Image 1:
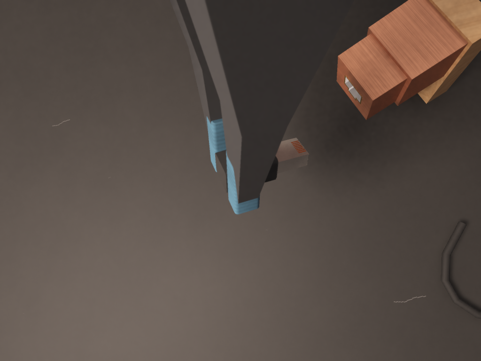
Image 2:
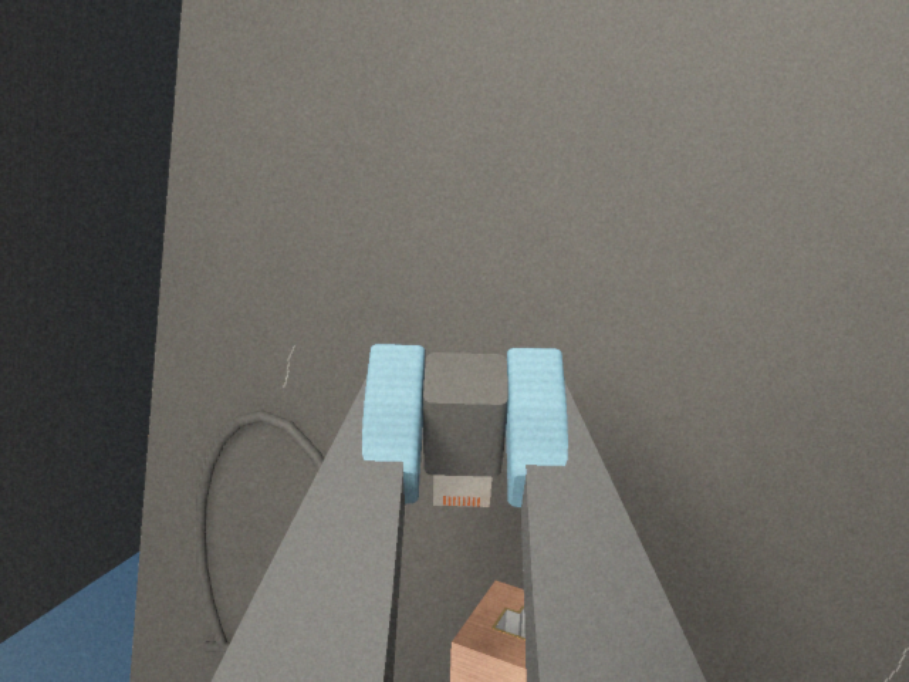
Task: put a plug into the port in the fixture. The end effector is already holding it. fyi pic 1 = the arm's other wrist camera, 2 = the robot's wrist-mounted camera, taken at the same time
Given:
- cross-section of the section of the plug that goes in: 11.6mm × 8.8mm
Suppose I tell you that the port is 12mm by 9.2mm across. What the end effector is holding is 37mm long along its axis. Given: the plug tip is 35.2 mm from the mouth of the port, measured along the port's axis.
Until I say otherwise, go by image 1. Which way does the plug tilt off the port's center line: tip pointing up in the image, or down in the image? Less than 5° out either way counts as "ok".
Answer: Down
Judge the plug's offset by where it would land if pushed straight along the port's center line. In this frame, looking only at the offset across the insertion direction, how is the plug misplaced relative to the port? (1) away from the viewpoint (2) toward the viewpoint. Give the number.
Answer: 2
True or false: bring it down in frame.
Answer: False
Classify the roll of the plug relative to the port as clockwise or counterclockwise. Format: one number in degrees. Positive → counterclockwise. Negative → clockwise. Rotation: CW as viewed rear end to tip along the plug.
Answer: +25.2
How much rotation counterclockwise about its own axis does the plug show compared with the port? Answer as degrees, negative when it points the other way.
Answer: +25.2
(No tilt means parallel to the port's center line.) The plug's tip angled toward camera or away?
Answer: away
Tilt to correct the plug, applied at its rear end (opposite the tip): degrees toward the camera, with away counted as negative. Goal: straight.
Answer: -21.9°
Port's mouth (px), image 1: (352, 89)
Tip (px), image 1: (301, 151)
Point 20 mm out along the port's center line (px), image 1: (315, 114)
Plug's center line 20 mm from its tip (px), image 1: (259, 162)
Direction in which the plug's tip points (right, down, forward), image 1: [0.94, -0.26, 0.24]
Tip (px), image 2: (461, 493)
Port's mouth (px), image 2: (525, 626)
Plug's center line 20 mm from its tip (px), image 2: (463, 436)
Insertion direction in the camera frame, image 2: [-0.03, 0.94, 0.33]
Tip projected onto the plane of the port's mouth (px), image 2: (456, 630)
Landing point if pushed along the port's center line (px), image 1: (372, 105)
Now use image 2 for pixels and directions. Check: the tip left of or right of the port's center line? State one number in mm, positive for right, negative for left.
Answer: -16
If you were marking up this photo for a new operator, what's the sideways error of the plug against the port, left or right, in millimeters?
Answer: Left, 16 mm
